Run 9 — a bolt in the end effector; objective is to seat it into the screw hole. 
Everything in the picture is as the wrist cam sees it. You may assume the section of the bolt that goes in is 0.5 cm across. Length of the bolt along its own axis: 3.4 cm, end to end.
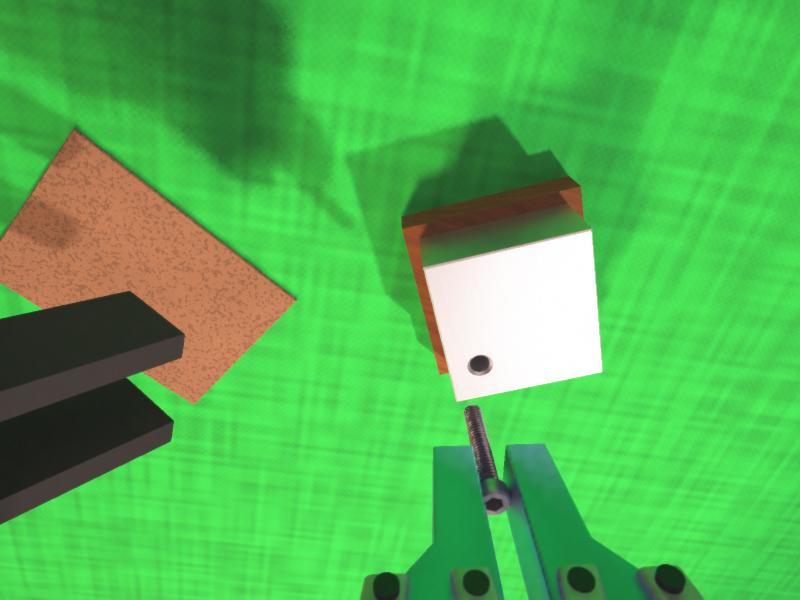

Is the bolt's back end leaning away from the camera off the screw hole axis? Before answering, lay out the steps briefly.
Leading end at (472, 411)
30 mm back along its center line: (491, 492)
If it were straight, that would be at (490, 496)
The difference has a component of 3.5 px towards the camera
At about 3.04 px/mm, that's 3.5 / 3.04 = 1.2 mm
Its back end leans asin(1.2 / 30) = 2° that way, so its leading end points away from the camera
Final answer: No
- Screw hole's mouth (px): (480, 365)
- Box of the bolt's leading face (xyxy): [463, 404, 480, 417]
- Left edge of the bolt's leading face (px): (463, 412)
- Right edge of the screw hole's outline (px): (490, 363)
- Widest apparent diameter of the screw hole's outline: 20 px
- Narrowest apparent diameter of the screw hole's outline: 16 px
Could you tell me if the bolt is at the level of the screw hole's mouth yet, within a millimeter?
No
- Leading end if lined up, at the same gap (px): (490, 405)
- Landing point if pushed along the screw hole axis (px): (463, 370)
